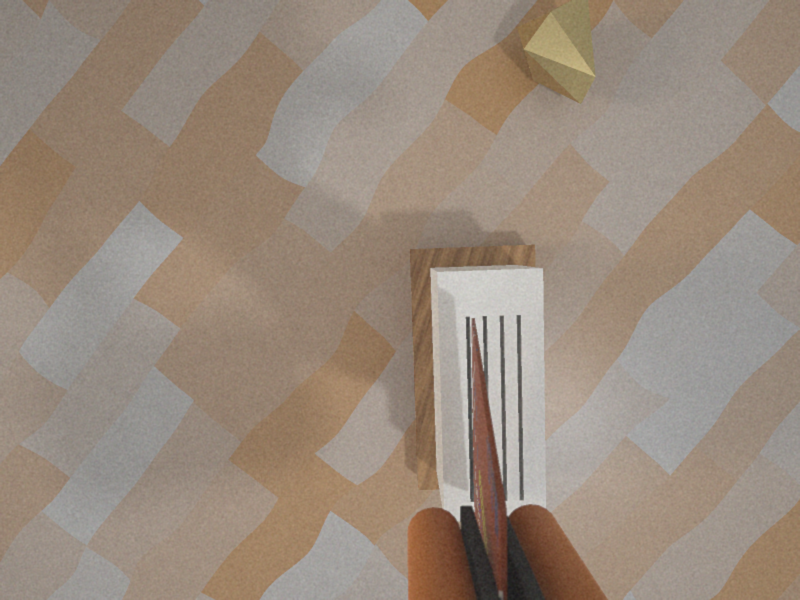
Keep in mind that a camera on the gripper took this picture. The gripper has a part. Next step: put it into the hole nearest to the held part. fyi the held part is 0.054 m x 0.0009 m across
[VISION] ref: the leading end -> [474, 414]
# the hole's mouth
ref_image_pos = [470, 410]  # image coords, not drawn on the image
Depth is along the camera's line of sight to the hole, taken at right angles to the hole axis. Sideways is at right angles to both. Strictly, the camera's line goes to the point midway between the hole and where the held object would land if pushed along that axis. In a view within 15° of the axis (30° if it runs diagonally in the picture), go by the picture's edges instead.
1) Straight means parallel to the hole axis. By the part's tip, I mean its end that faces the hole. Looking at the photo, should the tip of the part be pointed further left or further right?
It should be pointed further left.

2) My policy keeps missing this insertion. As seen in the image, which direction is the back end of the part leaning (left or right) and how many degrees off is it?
Left, 7 degrees

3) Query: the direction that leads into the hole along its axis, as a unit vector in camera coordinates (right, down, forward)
[0.00, -0.09, 1.00]

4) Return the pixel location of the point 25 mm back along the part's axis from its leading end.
[478, 460]

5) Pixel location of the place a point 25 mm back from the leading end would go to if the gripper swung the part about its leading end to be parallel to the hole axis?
[488, 447]

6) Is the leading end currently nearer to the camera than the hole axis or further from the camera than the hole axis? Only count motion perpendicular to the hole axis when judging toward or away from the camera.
nearer

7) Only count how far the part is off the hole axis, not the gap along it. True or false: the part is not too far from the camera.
True

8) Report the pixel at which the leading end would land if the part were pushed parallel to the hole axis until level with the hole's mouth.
[470, 405]

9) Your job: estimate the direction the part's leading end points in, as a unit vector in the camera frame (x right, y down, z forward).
[0.09, -0.21, 0.97]

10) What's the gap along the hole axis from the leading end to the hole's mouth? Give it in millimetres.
8.7 mm

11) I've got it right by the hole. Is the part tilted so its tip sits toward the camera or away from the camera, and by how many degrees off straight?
Tip toward the camera, 5°

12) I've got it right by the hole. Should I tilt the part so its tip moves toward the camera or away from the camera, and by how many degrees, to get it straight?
Tip away from the camera, 5°
